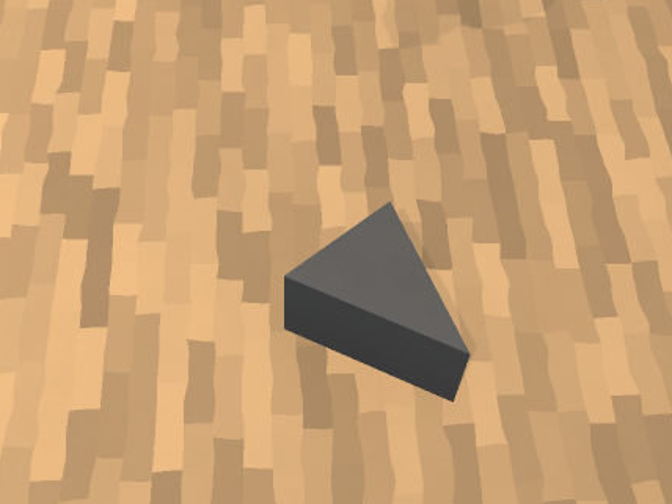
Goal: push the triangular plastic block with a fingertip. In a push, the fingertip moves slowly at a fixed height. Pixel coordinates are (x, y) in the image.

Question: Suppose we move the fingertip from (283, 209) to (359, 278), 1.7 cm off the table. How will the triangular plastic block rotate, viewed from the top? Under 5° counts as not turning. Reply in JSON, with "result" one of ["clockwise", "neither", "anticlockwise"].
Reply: {"result": "neither"}
